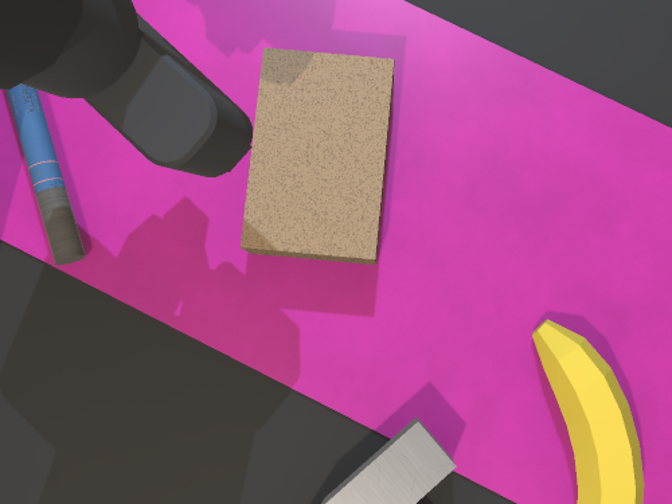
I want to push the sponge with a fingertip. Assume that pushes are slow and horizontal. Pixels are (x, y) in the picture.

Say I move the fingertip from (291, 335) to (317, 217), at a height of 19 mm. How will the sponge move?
It slides along with almost no turn.
